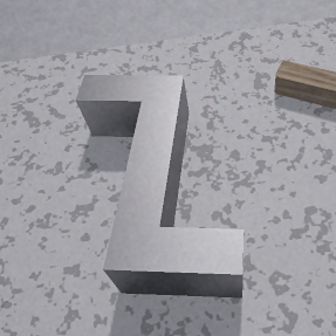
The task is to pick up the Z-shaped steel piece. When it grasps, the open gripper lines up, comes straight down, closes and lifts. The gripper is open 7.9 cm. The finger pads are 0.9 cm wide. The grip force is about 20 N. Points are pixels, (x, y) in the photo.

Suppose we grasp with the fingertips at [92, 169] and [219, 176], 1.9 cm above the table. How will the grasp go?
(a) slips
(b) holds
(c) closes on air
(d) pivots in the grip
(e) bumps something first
b
